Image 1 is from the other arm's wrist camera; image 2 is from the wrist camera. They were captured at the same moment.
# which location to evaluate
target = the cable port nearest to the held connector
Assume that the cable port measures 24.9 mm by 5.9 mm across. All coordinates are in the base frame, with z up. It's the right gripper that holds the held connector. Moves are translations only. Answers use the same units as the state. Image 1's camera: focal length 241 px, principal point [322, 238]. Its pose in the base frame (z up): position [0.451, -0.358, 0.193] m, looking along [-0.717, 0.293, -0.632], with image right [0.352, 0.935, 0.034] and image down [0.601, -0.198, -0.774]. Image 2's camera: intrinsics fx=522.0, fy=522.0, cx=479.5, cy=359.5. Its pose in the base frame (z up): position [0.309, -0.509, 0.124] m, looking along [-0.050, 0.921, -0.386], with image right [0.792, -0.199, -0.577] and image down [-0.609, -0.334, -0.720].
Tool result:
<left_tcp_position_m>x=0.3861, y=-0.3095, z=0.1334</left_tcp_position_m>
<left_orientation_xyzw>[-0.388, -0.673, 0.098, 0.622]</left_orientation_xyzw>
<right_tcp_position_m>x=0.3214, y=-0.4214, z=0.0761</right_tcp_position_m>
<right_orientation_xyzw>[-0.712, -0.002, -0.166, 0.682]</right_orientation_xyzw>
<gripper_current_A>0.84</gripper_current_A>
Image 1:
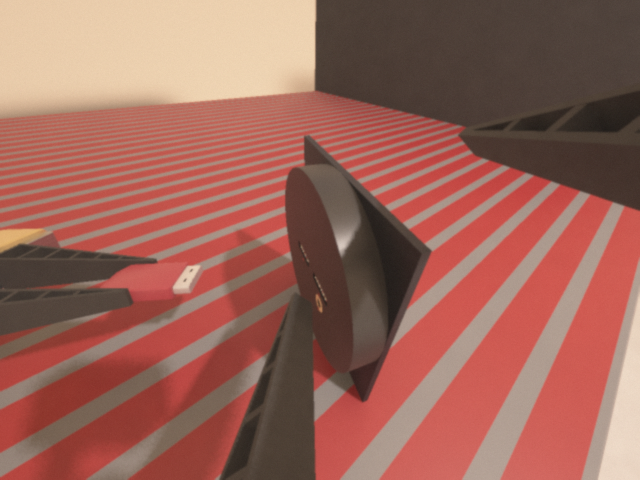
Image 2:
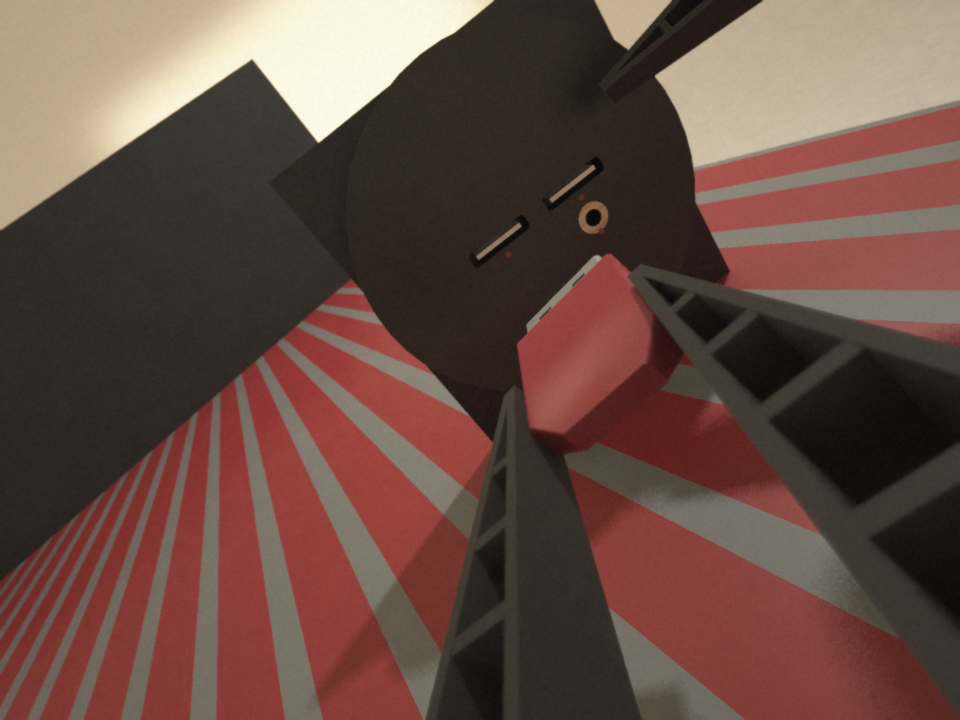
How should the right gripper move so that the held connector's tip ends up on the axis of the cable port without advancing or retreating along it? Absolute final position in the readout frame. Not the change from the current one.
x=0.3241, y=-0.4214, z=0.0799
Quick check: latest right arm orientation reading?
[-0.712, -0.002, -0.166, 0.682]
